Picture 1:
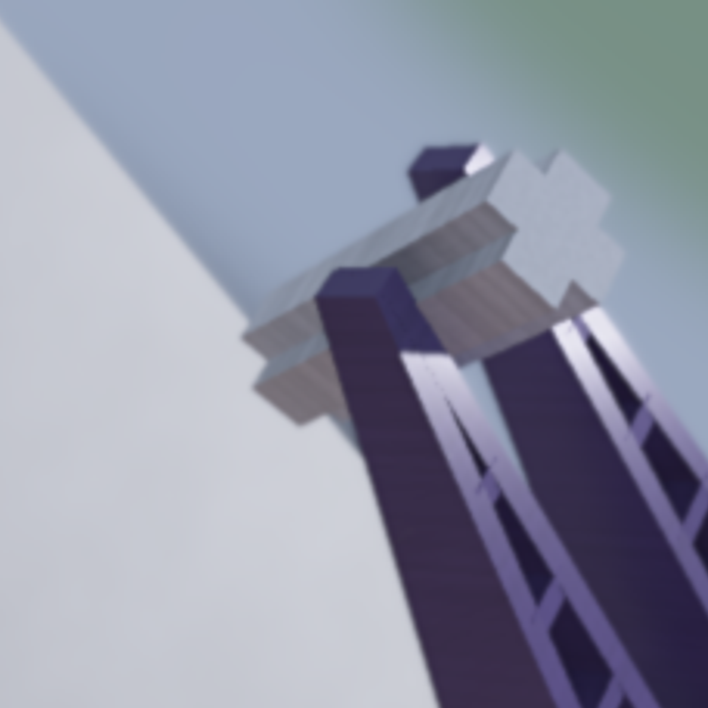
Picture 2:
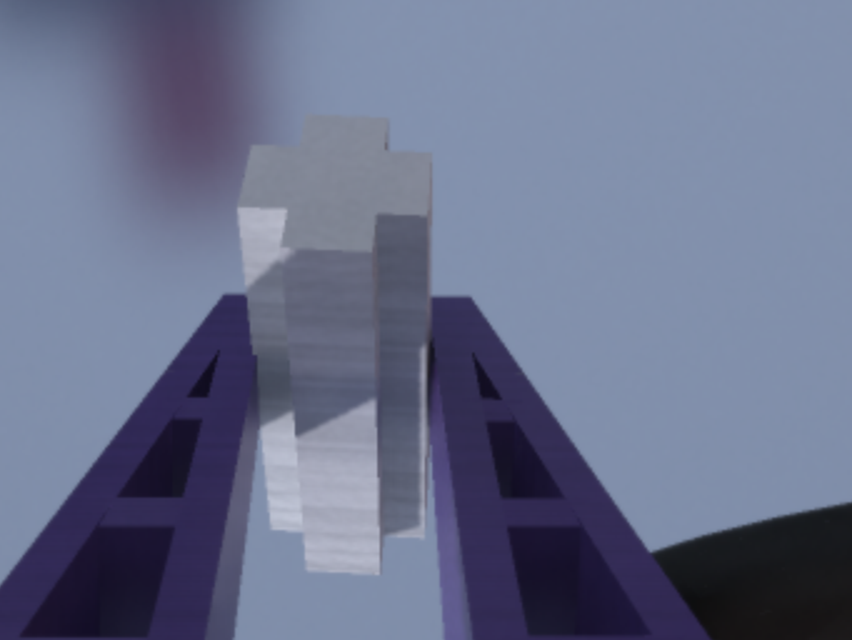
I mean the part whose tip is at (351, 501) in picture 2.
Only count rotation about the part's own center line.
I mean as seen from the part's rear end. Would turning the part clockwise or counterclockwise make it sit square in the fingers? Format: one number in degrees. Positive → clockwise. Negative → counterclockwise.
-5
